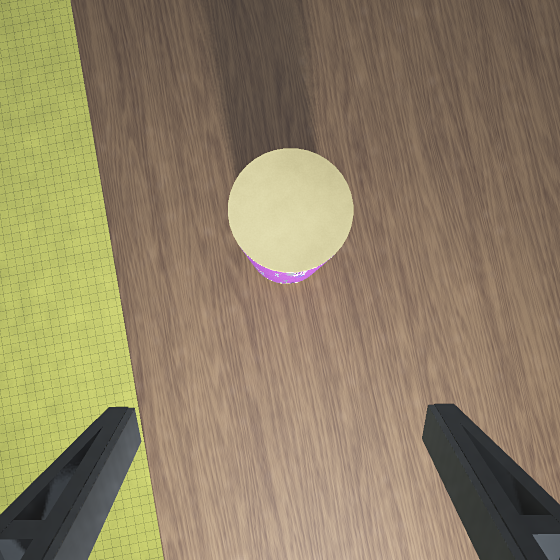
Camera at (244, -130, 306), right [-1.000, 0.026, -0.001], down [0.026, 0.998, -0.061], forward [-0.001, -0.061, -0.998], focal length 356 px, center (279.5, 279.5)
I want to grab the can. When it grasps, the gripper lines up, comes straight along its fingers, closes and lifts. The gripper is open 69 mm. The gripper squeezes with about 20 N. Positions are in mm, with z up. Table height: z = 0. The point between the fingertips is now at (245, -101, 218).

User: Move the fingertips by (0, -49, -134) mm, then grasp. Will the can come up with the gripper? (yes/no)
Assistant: no
